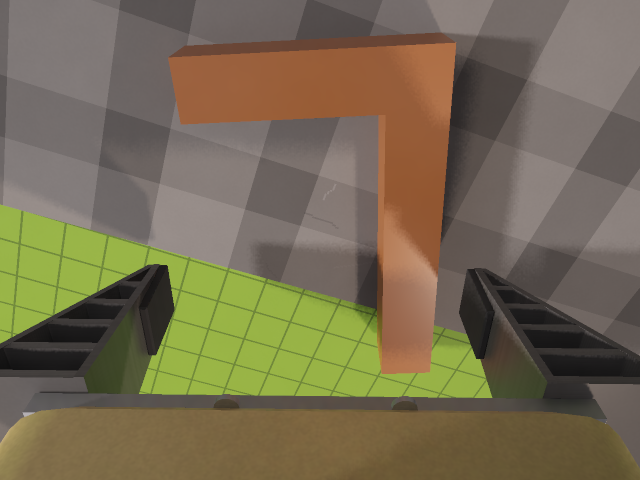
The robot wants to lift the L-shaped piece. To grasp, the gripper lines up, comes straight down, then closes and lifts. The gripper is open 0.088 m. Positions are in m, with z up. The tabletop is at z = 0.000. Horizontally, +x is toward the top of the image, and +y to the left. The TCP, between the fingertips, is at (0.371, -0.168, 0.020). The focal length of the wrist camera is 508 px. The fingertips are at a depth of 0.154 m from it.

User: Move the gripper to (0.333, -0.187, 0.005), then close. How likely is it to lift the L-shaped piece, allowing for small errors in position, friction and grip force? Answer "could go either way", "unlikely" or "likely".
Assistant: likely

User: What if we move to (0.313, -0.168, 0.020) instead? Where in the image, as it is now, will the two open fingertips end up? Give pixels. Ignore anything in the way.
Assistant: (195, 420) and (439, 423)

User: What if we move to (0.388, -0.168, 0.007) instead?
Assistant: (174, 219) and (459, 223)
